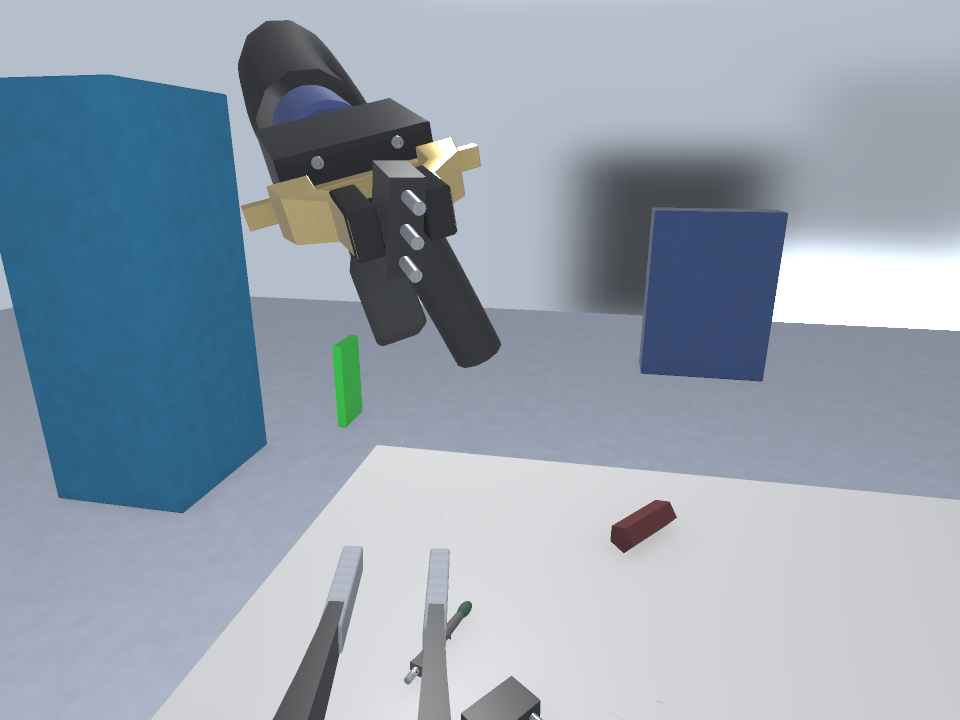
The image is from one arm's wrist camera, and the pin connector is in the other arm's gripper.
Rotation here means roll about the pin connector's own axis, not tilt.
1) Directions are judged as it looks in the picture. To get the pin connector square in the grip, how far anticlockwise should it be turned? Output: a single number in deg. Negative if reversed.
14
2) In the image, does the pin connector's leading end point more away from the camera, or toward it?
Toward
